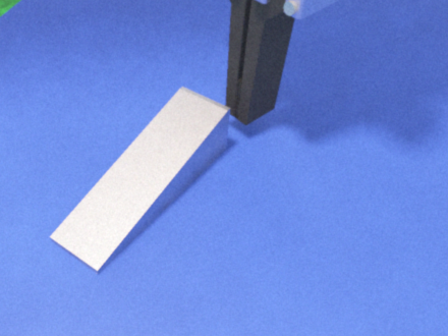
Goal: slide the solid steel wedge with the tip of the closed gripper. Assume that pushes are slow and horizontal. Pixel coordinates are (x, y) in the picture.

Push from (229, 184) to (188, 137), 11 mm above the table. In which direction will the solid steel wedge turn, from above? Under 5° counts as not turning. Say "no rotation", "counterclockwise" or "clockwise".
counterclockwise
